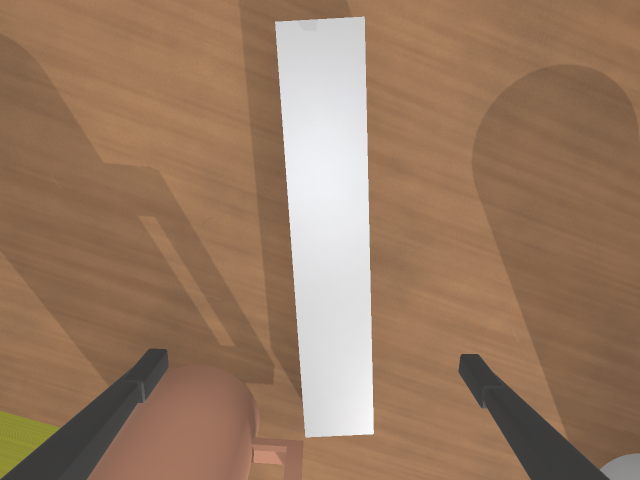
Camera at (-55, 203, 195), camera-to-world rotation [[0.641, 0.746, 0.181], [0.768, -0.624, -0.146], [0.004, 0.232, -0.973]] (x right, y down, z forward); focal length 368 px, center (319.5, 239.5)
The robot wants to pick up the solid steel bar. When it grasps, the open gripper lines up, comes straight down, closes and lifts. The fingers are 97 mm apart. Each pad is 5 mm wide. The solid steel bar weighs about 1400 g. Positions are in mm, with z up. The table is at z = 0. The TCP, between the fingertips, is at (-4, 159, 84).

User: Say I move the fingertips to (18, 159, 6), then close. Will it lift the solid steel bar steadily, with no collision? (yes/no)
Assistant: no

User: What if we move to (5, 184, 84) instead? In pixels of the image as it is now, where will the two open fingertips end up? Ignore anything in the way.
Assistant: (242, 332) and (537, 337)

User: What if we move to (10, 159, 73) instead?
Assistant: (208, 369) and (470, 373)

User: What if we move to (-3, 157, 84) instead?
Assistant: (167, 362) and (456, 367)

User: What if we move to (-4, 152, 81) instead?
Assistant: (158, 363) and (438, 367)

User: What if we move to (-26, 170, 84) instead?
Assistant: (143, 291) and (447, 296)

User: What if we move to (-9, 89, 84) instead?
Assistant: (21, 462) and (292, 466)
